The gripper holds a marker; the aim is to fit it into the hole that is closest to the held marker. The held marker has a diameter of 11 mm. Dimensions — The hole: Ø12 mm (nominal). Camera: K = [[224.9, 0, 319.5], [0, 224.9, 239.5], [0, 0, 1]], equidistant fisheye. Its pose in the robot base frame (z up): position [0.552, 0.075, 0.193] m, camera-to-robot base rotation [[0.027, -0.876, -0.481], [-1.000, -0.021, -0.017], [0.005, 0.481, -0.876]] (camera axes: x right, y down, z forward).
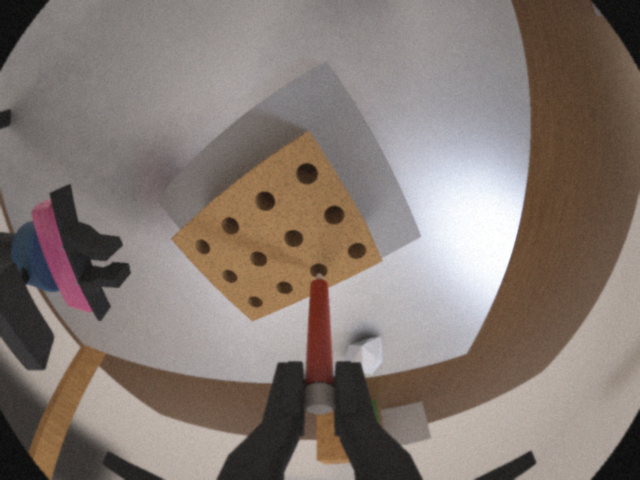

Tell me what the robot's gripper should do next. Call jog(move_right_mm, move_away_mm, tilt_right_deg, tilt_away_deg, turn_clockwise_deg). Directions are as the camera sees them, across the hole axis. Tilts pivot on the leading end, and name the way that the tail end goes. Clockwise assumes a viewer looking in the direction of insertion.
jog(-0.3, -0.1, 0, 5, 0)

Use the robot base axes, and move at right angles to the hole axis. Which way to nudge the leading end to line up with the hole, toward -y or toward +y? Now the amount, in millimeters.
0.3 mm +y

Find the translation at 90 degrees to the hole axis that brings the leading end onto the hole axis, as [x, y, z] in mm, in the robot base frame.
[0.1, 0.3, 0.0]

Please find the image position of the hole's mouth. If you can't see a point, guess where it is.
(318, 270)

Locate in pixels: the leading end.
(319, 272)

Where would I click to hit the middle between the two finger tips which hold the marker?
(319, 378)

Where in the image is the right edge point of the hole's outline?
(327, 270)

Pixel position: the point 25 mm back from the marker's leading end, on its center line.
(319, 295)

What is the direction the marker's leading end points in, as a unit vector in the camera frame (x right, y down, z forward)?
[0.00, -0.40, 0.92]

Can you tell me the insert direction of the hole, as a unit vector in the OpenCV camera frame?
[-0.01, -0.48, 0.88]

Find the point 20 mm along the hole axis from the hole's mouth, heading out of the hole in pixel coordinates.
(318, 291)

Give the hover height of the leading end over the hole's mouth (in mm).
1.4

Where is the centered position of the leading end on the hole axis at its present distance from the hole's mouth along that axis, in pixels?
(318, 272)

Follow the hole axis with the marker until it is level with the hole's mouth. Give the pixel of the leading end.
(319, 271)
